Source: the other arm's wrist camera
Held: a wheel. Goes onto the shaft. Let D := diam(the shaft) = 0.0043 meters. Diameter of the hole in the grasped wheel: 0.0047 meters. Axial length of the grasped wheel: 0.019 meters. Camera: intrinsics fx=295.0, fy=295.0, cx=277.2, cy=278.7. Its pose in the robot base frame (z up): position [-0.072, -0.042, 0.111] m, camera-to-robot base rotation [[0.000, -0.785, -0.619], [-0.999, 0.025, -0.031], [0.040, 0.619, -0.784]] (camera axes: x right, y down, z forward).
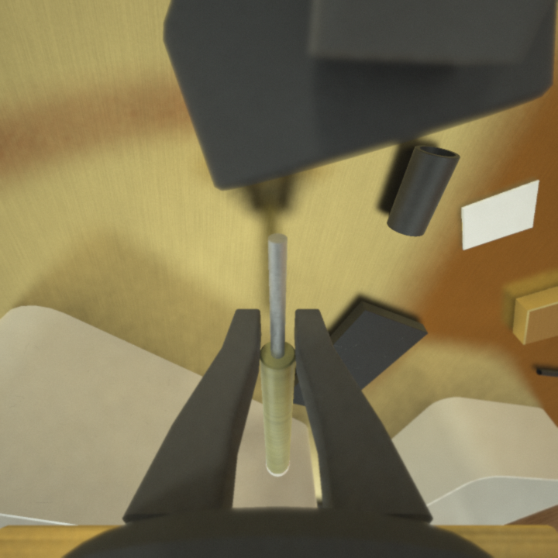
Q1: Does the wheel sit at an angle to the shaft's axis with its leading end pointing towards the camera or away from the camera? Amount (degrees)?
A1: Towards, 15°
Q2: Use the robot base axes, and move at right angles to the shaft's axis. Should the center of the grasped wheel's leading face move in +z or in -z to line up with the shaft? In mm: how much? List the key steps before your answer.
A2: Move right ≈ -13.0 mm, along [0.00, -0.99, 0.16]
Move away from the camera ≈ 5.3 mm, along [0.01, -0.16, -0.99]
z: -13.0 × 0.16 + 5.3 × -0.99 = -7.3 mm
Final answer: -z, 7.3 mm
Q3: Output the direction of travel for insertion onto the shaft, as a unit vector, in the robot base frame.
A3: [-1.00, 0.00, -0.01]
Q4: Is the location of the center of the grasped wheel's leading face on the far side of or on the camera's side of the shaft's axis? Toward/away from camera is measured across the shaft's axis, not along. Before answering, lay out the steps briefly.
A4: Leading end at [354, 148], shaft at [277, 238]
Gap along the axis ≈ 20.5 mm
Pushed straight on, it lands at [338, 255]
Its miss has a component of 13.4 px towards the camera
Scale that way ≈ 2.54 px/mm
Offset = 13.4 / 2.54 = 5.3 mm
Final answer: Camera's side
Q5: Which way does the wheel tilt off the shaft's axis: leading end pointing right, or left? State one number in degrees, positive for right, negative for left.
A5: +18
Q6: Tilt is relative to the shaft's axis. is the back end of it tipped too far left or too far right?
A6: left
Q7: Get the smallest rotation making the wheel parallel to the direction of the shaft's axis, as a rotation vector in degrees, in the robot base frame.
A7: [0, -17, -16]
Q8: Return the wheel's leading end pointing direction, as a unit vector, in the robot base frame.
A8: [-0.92, -0.26, 0.28]
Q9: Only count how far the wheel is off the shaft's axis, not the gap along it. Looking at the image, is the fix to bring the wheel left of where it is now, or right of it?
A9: The fix is to bring it left.
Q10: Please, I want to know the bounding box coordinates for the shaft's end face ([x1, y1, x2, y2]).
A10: [268, 233, 287, 243]
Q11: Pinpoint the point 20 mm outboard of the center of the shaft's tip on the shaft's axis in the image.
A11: [277, 140]
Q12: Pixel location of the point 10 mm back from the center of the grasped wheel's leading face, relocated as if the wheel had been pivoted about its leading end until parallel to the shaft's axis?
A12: [366, 71]
